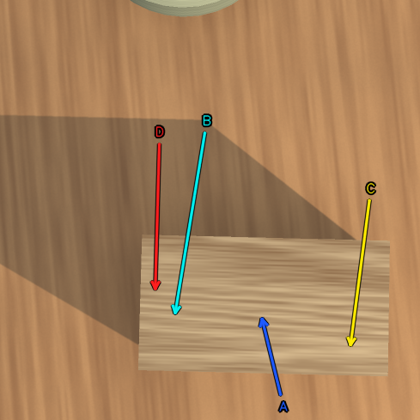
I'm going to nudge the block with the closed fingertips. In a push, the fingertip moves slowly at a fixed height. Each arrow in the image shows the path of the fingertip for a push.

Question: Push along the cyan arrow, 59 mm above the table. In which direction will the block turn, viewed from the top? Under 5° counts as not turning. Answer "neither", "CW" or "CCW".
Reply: CCW
